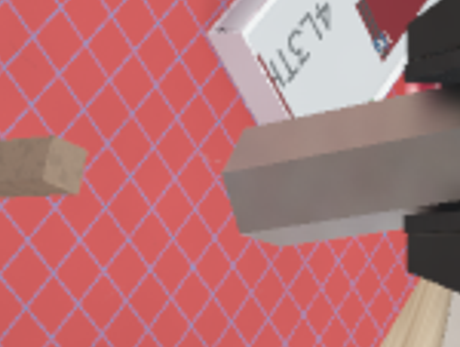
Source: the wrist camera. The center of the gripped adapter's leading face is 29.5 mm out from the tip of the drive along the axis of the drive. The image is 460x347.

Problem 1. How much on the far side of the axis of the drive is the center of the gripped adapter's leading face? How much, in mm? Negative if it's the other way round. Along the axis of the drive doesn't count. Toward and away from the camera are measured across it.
5
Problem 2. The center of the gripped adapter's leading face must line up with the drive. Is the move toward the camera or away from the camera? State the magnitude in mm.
toward, 5 mm
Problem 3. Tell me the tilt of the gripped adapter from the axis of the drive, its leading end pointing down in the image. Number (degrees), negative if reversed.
6
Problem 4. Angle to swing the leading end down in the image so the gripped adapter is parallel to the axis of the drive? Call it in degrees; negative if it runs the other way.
-6
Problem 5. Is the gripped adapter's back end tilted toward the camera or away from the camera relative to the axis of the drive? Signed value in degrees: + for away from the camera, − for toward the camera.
2
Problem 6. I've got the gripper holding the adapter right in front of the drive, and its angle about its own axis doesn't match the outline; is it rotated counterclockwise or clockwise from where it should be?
It's rotated 5° counterclockwise from where it should be.
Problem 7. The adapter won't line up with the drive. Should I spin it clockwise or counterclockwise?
Spin it 5° clockwise.
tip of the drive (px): (65, 165)
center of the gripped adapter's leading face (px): (260, 188)
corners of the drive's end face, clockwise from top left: (52, 134), (87, 150), (78, 195), (42, 180)
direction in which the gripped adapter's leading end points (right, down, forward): [-0.83, 0.11, 0.54]
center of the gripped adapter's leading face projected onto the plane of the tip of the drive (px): (93, 195)
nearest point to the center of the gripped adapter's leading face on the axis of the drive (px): (233, 154)
